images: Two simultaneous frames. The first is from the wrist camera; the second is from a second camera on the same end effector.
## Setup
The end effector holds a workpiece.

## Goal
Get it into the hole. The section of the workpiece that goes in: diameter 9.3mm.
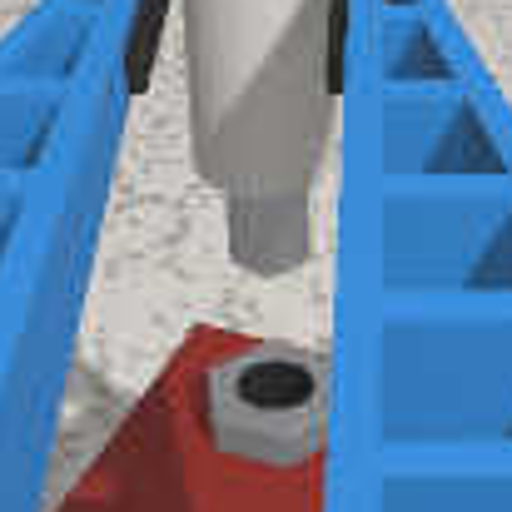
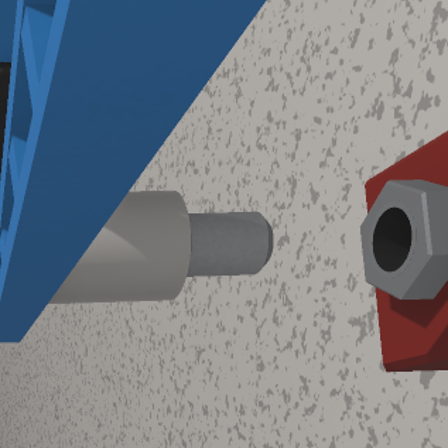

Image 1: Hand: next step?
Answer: It's lined up and straight, so push it straight in.
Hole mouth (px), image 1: [275, 385]
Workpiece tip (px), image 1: [269, 258]
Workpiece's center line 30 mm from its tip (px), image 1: [260, 29]
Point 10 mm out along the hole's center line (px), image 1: [272, 322]
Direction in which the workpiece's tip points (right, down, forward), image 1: [0.00, 0.91, 0.42]
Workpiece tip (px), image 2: [263, 243]
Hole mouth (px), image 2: [391, 239]
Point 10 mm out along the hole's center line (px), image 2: [325, 241]
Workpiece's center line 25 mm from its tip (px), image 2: [97, 248]
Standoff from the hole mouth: 19 mm
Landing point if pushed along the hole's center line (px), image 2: [391, 239]
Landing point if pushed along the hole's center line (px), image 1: [276, 385]
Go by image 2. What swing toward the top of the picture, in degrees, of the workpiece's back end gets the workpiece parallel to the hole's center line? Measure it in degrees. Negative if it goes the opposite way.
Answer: 0
